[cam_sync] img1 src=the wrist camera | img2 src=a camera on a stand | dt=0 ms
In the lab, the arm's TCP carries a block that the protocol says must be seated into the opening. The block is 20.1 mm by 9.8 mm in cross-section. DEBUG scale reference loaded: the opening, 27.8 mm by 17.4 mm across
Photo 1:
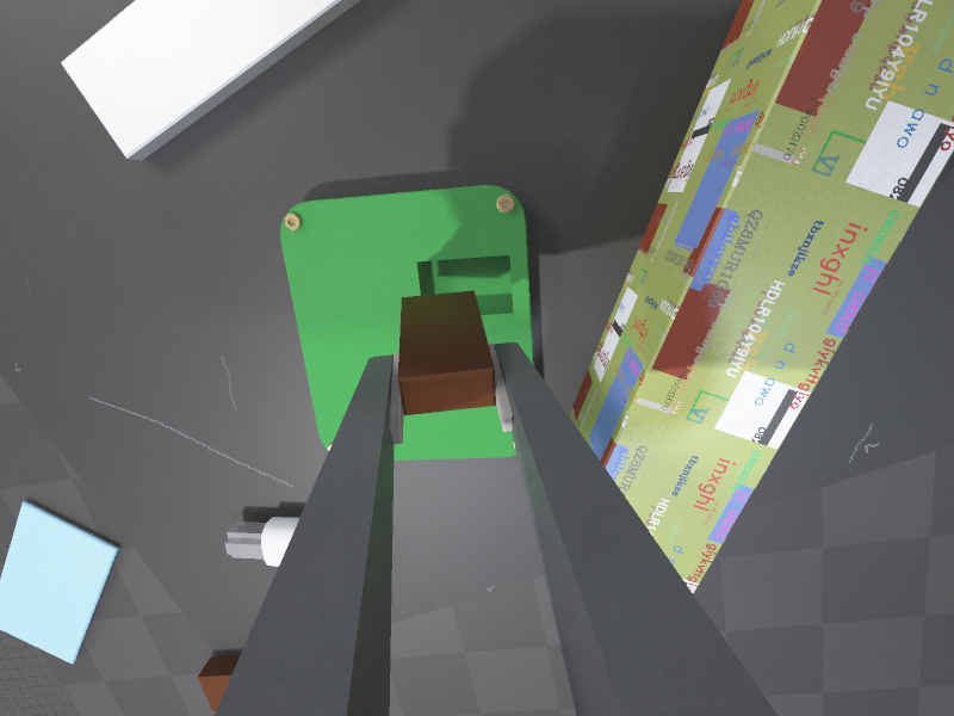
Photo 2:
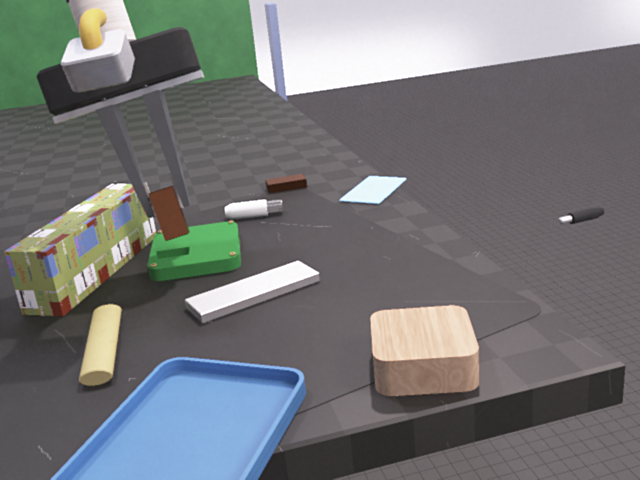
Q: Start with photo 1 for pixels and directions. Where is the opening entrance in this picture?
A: [465, 287]
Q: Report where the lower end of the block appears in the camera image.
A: [439, 308]
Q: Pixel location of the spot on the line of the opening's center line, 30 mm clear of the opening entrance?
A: [451, 309]
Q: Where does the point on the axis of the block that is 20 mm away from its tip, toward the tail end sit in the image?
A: [443, 343]
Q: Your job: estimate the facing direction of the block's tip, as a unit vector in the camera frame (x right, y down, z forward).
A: [-0.11, -0.52, 0.85]
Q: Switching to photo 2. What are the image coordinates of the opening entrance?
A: [172, 252]
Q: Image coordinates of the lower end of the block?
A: [177, 237]
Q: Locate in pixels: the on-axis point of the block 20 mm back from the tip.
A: [169, 214]
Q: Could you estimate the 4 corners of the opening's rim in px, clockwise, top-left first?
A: [156, 251], [189, 246], [188, 254], [154, 259]
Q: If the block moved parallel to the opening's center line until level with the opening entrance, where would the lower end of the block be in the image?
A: [180, 250]
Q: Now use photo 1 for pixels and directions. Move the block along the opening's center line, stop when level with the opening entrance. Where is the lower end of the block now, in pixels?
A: [446, 300]
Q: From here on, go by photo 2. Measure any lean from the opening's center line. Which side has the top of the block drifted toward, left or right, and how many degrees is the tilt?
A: Left, 8°
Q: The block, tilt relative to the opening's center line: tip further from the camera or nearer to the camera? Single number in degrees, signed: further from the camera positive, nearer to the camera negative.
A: -15
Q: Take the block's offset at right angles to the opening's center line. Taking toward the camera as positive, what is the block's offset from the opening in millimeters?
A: -2.7 mm
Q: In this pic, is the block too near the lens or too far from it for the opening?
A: Too far
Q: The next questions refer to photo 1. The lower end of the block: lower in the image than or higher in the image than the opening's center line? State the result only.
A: Lower
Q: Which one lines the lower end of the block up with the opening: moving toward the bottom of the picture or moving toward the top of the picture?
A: Up
